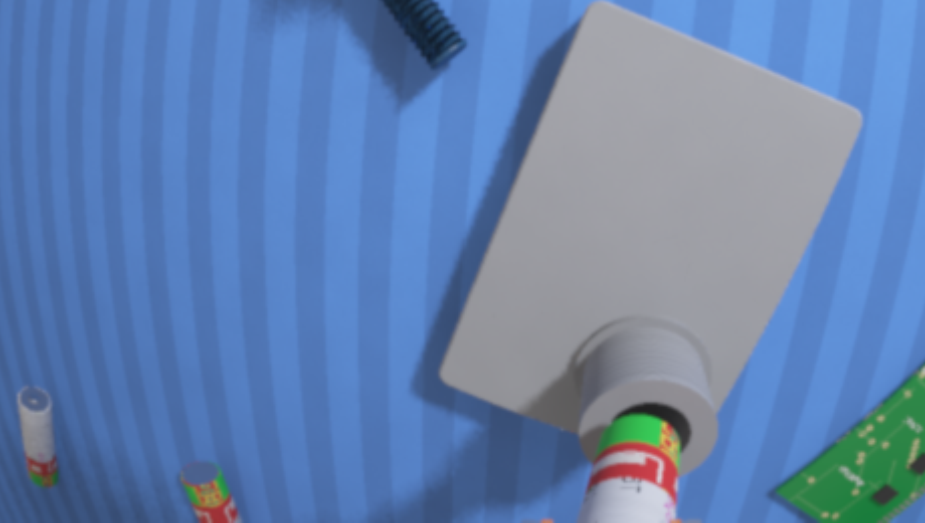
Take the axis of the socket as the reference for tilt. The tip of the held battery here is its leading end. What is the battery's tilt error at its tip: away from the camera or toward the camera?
The tip is off by 3° away from the camera.
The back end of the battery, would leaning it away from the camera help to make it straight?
Yes
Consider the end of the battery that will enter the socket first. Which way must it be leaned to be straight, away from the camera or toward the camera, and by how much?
Toward the camera, 3°
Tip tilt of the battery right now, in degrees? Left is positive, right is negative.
-8°
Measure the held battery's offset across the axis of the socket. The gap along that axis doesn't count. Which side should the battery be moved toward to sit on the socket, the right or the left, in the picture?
right
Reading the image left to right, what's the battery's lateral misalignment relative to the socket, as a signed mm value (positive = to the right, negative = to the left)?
-1.8 mm
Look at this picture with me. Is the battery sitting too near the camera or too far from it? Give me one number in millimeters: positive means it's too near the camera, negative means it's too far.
+1.2 mm
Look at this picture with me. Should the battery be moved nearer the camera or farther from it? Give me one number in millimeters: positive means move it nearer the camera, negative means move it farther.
-1.2 mm
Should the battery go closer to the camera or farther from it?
Farther
